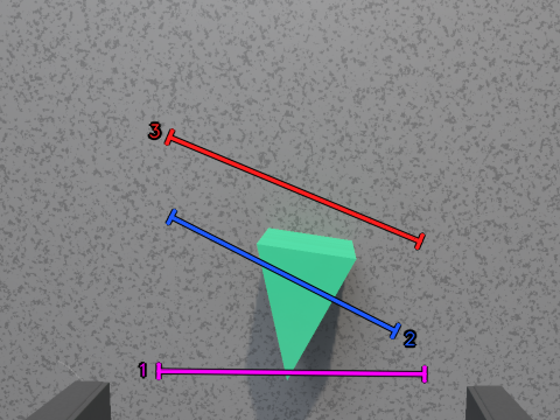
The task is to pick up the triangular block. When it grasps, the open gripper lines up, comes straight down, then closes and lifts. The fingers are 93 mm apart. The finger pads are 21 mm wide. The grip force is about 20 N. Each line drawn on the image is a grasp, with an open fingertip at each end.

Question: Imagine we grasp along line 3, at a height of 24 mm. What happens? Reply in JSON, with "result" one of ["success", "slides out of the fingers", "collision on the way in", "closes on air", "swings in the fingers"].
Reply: {"result": "closes on air"}
